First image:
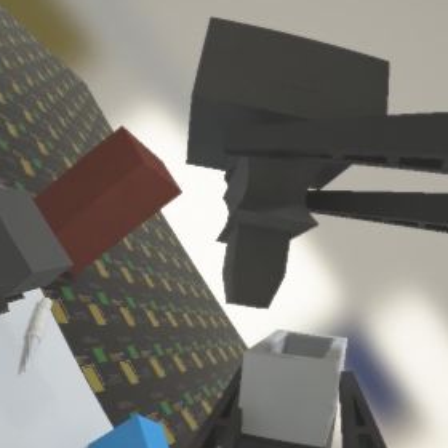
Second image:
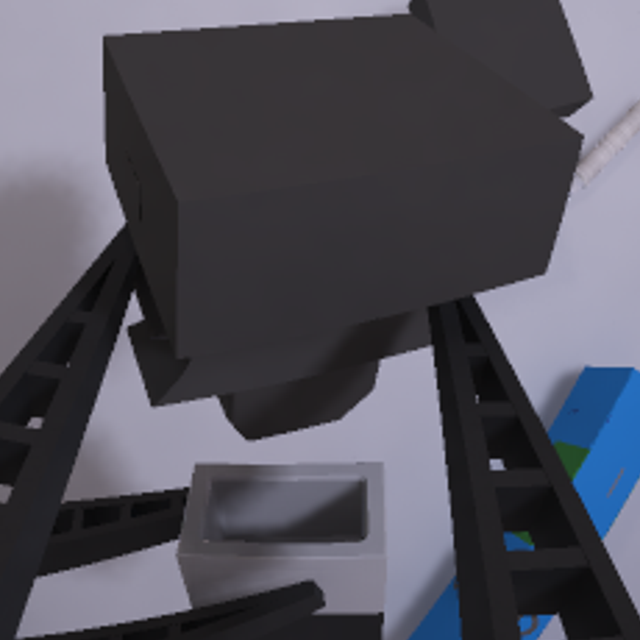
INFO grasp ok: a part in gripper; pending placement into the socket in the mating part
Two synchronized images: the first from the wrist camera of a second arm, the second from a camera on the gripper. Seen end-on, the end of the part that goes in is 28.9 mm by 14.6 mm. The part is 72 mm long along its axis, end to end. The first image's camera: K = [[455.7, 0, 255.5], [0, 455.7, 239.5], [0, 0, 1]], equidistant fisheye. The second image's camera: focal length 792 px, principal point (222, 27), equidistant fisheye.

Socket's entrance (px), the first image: (302, 343)
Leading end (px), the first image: (245, 306)
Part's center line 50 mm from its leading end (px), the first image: (270, 144)
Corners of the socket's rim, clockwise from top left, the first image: (264, 349), (286, 332), (333, 338), (322, 358)
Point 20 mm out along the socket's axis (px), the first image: (310, 273)
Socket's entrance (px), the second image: (284, 508)
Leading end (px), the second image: (286, 413)
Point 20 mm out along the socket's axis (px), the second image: (277, 442)
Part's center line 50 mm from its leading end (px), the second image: (312, 205)
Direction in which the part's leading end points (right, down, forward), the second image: [-0.04, 0.93, 0.35]
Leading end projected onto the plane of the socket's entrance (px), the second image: (289, 441)
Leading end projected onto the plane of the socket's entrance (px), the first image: (242, 335)

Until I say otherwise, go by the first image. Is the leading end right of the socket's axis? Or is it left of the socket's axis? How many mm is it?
Left, 17 mm

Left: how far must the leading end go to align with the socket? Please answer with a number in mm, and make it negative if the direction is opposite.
-17

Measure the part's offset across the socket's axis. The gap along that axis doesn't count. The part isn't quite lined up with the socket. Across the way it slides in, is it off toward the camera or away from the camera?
away

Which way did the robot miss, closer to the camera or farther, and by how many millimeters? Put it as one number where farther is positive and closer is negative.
+3 mm

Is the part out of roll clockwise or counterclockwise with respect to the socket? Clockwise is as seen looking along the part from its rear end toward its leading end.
Counterclockwise

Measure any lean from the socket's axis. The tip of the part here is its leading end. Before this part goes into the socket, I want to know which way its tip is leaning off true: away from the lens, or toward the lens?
Toward the lens

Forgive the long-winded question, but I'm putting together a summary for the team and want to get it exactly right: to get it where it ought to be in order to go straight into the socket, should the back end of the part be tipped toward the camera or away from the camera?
Toward

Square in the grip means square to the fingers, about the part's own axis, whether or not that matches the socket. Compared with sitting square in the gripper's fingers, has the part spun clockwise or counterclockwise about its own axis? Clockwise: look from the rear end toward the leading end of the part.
Counterclockwise

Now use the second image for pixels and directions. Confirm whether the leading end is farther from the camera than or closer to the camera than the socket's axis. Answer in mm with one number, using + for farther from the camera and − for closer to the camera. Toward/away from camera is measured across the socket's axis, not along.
17

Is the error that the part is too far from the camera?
Yes
